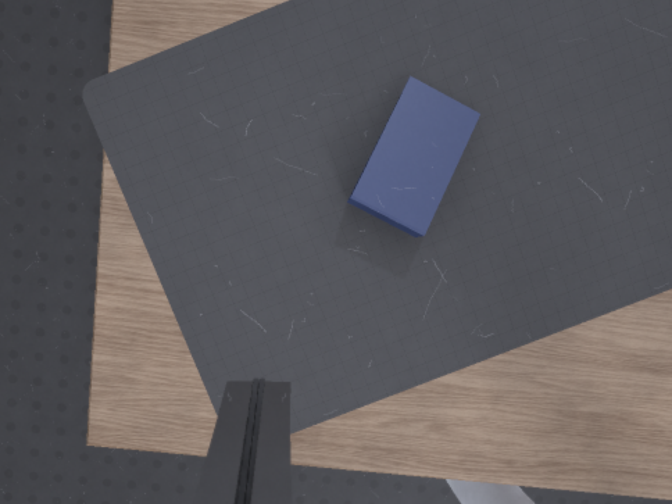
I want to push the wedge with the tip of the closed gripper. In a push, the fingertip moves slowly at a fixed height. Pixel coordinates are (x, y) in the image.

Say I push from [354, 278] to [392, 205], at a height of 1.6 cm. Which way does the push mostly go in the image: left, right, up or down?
up

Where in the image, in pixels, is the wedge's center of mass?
[407, 172]

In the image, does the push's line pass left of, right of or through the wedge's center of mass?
Through it

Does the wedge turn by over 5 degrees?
No.
